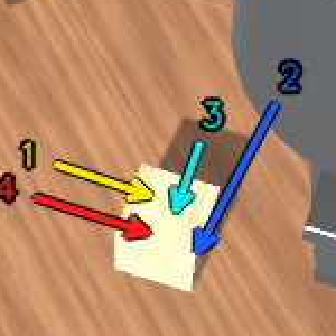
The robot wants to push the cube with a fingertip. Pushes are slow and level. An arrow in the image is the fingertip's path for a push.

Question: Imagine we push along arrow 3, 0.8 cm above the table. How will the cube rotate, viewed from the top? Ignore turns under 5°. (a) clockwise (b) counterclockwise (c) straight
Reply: c
